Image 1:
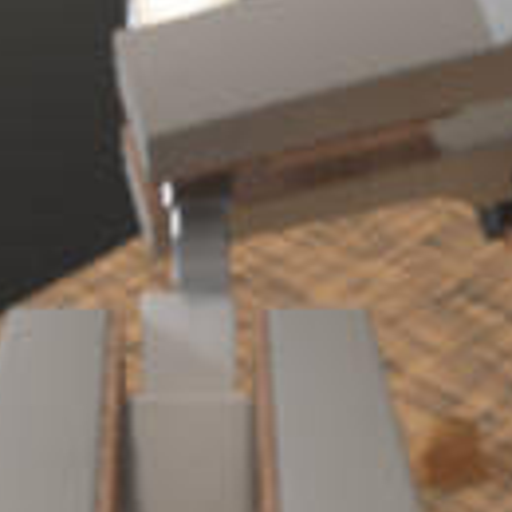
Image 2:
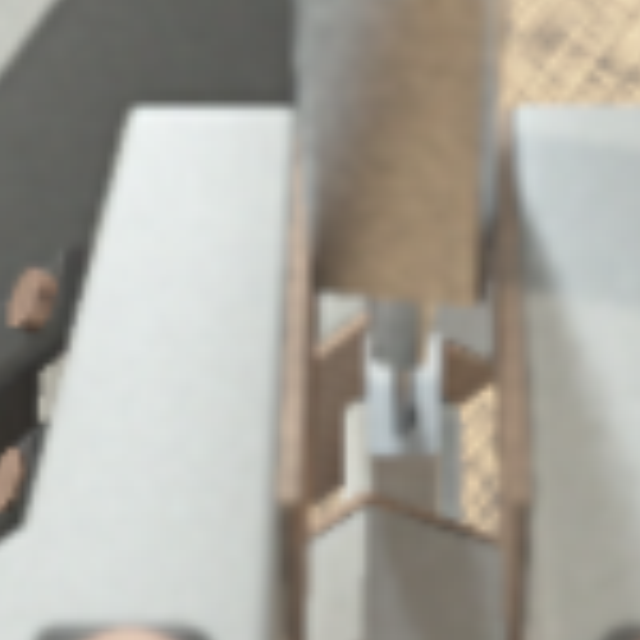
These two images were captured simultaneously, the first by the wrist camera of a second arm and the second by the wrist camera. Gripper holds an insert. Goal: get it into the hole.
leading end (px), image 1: [202, 294]
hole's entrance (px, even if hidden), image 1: [189, 300]
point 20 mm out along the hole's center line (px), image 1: [189, 80]
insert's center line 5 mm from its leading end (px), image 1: [200, 236]
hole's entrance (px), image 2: [403, 391]
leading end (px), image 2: [403, 405]
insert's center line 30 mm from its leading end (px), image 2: [407, 33]
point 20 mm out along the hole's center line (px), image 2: [402, 175]
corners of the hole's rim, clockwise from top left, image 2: [391, 353], [415, 353], [414, 431], [391, 431]
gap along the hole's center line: 1 mm
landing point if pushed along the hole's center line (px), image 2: [403, 410]
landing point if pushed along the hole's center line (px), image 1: [202, 300]
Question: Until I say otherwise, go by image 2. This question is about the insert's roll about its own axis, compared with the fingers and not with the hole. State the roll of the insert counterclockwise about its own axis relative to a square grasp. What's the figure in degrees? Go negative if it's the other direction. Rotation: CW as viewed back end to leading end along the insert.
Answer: -5.8
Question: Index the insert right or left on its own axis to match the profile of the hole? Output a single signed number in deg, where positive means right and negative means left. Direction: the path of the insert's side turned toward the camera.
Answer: 5.5
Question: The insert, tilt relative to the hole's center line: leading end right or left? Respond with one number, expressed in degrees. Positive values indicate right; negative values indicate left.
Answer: -0.5
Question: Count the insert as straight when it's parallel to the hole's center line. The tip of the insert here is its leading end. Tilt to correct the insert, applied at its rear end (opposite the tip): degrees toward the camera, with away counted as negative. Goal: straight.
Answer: 2.2°
